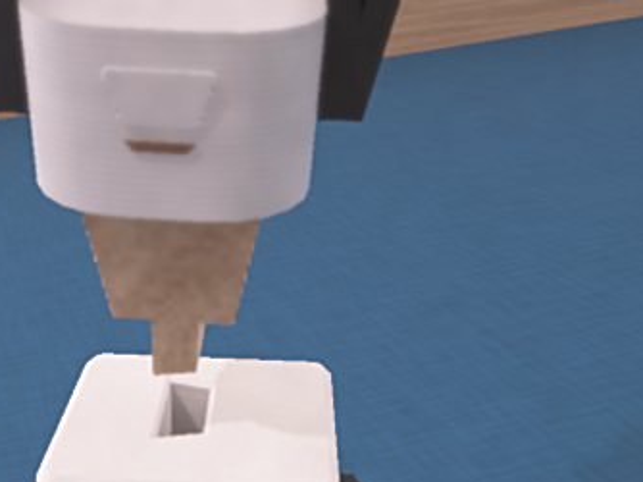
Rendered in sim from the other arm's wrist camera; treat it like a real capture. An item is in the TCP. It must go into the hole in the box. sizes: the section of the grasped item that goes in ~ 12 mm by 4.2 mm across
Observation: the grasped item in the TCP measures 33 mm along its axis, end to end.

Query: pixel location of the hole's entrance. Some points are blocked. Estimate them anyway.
[185, 406]
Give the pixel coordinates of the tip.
[181, 346]
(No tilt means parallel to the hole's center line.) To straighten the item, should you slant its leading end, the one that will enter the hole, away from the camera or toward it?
toward
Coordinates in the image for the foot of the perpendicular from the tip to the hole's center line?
[184, 339]
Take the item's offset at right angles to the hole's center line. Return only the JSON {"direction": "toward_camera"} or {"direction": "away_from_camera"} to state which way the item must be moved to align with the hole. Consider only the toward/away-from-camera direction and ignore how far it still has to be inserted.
{"direction": "away_from_camera"}
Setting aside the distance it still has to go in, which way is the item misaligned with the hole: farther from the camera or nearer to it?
Nearer
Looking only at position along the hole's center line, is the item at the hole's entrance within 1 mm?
No
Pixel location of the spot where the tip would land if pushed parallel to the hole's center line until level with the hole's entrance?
[182, 412]
